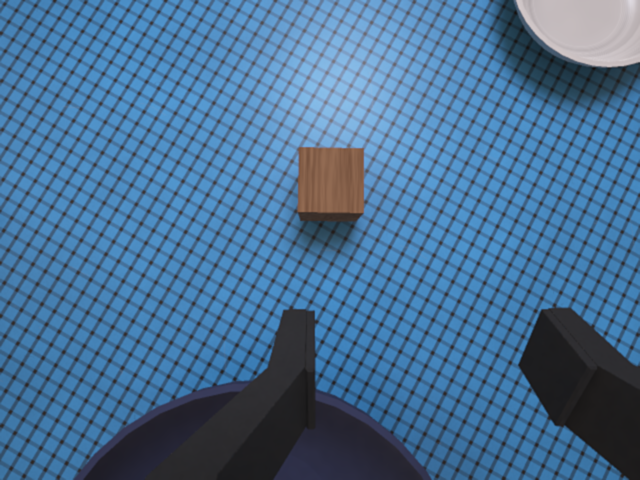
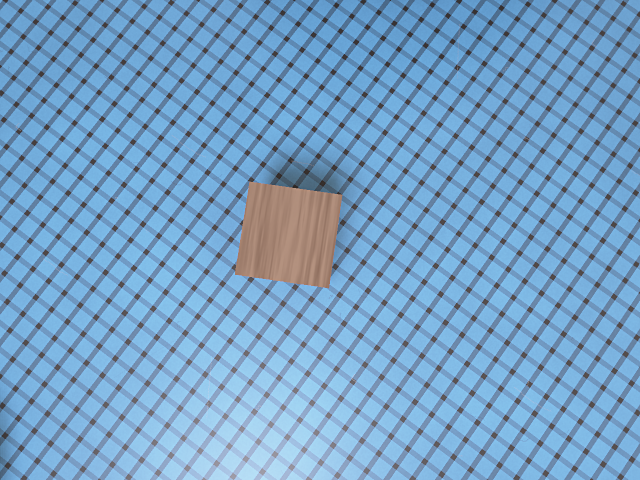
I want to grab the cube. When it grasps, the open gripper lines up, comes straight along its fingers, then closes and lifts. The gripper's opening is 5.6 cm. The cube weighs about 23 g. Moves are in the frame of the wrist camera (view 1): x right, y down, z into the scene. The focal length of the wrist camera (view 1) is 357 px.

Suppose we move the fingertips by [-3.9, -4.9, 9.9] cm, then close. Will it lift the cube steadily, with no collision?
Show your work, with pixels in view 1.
Open fingertips: [245, 196] and [349, 196]
Their height above the table: 2.2 cm
Way in: a finger hits the cube at [363, 212].
Answer: No.
